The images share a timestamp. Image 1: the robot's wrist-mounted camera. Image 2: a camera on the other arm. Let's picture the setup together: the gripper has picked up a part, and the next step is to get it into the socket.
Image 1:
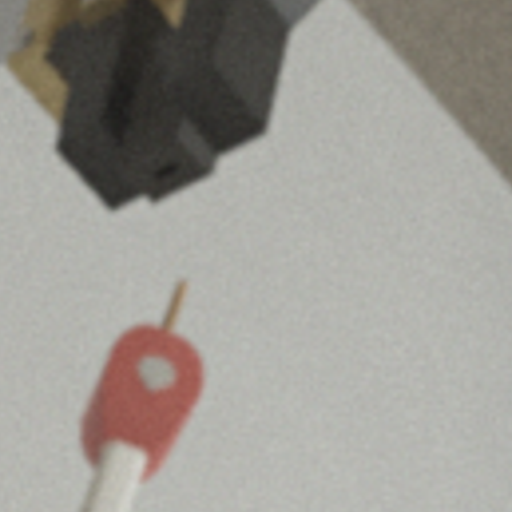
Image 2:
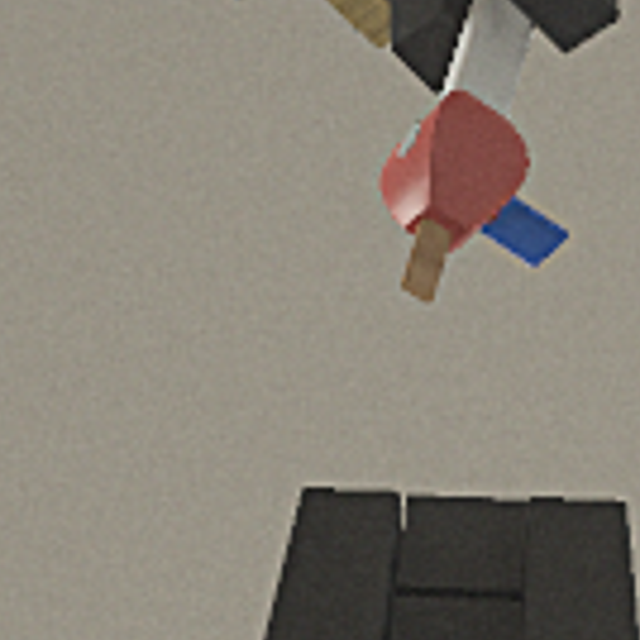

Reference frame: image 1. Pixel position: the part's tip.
(180, 289)
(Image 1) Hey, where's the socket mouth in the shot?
(165, 171)
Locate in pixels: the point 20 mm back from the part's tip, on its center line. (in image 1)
(136, 414)
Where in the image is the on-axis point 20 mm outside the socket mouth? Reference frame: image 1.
(146, 267)
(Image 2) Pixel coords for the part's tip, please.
(417, 292)
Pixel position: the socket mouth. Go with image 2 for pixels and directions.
(467, 523)
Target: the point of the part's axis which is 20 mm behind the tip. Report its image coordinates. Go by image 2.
(458, 158)
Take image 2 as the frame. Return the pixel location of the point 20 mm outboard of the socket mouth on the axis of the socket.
(480, 357)
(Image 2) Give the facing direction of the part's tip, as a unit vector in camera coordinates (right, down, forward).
[-0.17, 0.80, -0.57]
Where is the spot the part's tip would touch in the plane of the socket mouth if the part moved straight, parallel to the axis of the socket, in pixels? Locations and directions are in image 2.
(391, 519)
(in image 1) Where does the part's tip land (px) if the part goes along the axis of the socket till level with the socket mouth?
(205, 149)
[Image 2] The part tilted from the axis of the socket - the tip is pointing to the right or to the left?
Left
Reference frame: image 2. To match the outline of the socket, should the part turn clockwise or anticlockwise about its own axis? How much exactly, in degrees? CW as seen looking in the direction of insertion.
Unclear from this view: somewhere between 67° clockwise and 31° clockwise. A closer look or another angle would help.
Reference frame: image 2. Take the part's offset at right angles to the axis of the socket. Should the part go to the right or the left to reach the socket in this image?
The right
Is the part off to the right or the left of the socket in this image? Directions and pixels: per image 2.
The left
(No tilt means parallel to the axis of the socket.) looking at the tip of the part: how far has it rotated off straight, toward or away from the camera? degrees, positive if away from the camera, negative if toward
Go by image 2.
+2°
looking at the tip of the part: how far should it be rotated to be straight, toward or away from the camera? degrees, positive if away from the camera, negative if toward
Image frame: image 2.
-2°
